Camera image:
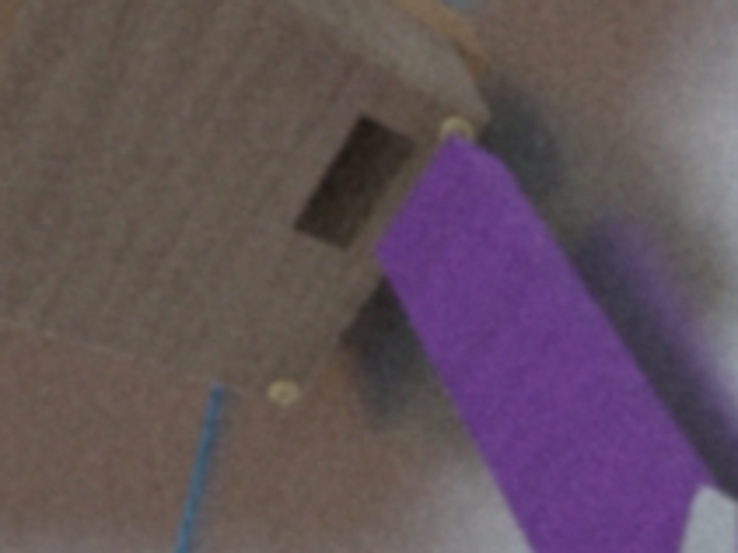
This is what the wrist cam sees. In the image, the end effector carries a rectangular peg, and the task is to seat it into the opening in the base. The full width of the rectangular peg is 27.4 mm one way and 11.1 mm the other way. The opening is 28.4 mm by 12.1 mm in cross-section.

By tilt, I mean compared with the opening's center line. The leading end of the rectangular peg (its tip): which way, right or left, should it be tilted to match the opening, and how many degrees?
Right, 5°
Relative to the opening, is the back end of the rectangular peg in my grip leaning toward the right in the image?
Yes
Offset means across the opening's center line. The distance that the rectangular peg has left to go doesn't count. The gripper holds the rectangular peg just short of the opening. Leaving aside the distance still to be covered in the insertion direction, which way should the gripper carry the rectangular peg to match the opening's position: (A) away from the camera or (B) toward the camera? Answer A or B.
A
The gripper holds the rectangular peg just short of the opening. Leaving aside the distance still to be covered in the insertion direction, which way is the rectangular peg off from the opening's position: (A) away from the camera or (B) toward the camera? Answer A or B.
B
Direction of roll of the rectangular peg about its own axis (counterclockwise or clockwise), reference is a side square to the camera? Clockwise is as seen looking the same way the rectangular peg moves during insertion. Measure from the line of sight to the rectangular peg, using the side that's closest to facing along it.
Counterclockwise
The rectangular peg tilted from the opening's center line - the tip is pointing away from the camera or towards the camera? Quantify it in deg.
Towards, 1 degree
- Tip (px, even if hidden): (434, 200)
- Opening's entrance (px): (354, 185)
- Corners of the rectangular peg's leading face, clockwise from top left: (450, 137), (489, 158), (420, 260), (380, 243)
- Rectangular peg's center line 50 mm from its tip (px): (531, 364)
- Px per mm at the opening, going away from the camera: 4.7
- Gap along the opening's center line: 14.8 mm
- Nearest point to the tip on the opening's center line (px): (370, 229)
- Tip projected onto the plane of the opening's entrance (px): (416, 158)
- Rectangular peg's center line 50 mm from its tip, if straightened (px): (508, 370)
